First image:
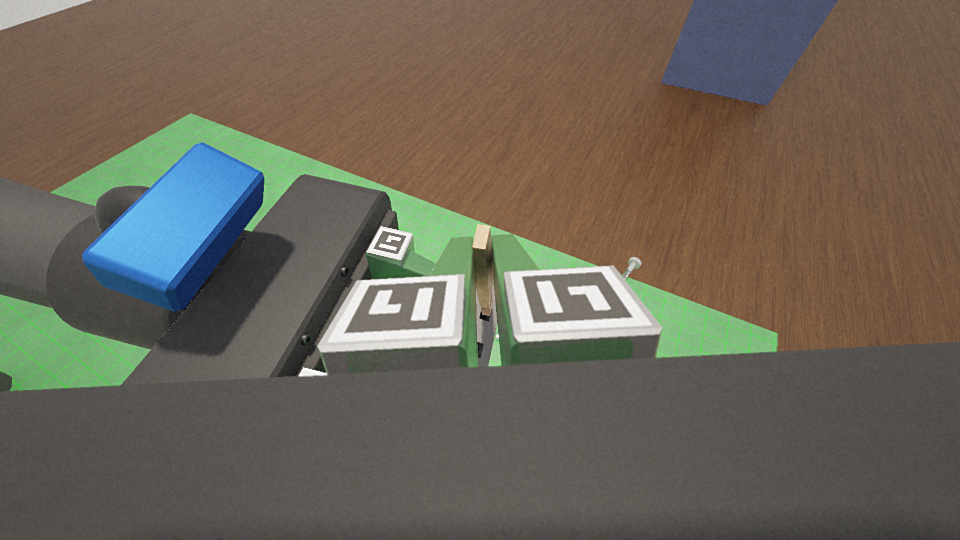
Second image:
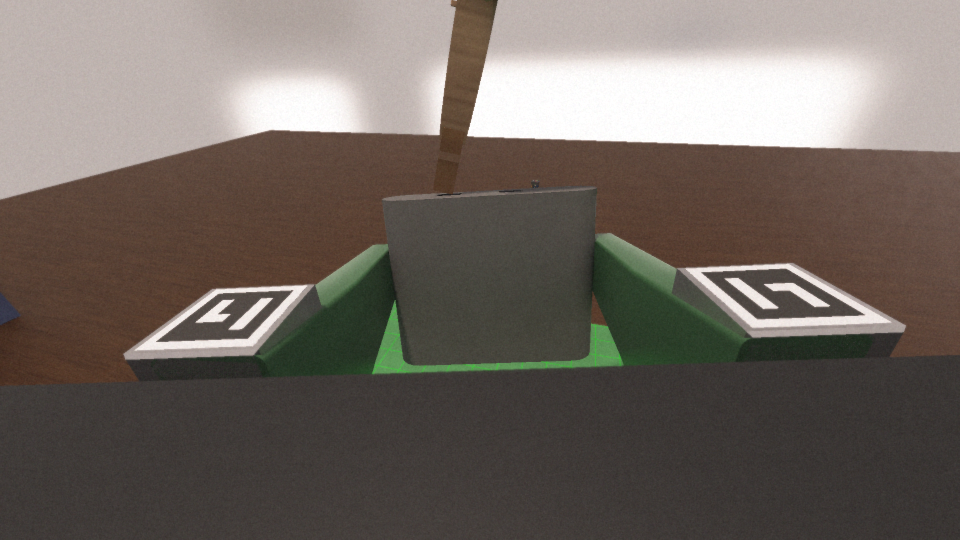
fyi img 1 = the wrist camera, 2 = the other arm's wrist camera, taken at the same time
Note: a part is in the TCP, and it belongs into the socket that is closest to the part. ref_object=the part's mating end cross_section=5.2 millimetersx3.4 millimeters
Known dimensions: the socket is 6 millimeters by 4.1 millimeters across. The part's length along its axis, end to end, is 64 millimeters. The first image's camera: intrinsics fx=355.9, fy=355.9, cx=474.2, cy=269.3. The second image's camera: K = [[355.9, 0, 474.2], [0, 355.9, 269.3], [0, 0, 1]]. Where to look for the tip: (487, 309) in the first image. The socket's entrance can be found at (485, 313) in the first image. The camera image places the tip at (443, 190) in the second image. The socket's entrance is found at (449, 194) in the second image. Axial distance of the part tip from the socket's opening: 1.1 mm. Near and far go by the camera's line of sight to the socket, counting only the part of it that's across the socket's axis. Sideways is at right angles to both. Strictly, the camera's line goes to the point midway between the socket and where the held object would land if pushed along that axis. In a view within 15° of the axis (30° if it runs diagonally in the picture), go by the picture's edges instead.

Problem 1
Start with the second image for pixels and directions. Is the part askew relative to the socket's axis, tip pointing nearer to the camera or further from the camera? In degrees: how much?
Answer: further, 15°
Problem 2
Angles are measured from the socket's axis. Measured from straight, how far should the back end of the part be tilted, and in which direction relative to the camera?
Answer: 15°, away from the camera
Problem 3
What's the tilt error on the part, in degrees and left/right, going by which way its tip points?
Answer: 14° left
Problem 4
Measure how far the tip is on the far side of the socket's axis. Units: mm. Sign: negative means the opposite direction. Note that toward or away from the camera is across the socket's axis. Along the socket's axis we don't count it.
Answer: 0.3
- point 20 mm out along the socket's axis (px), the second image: (443, 112)
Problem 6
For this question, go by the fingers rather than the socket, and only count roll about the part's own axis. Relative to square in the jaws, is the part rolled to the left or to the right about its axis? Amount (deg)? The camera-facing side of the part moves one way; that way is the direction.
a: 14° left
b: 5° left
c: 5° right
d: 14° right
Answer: a
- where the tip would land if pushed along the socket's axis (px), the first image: (486, 310)
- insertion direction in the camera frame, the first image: [-0.23, 0.55, 0.80]
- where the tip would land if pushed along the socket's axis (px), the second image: (443, 194)
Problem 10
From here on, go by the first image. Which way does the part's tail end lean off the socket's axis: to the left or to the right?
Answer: left
